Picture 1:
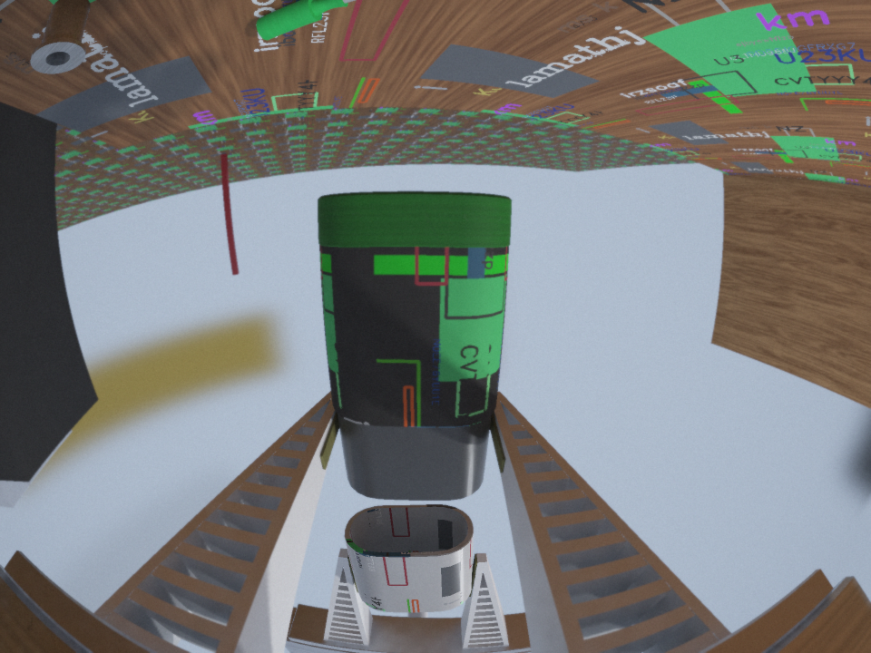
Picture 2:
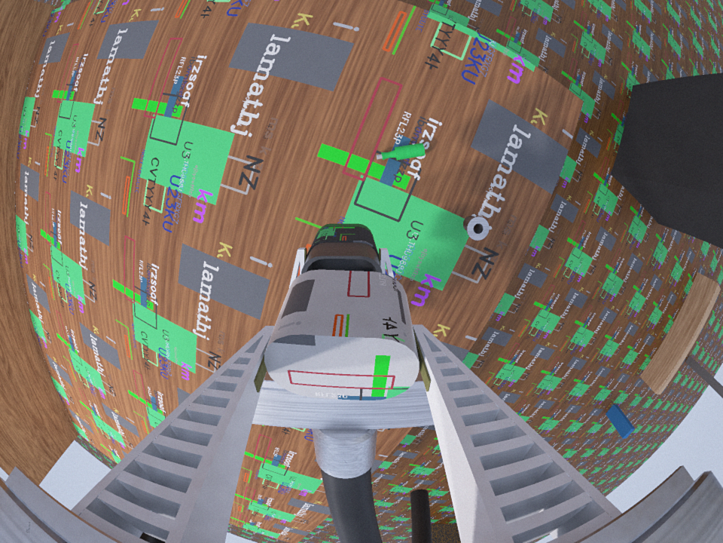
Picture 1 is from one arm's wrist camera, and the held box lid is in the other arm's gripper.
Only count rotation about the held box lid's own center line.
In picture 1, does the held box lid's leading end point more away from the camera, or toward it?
Toward
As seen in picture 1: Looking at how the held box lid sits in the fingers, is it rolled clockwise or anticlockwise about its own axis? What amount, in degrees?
Anticlockwise, 2 deg
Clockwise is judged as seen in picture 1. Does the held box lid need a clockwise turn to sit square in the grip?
Yes
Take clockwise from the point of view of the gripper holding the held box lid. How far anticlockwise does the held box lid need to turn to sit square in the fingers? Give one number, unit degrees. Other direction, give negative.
2
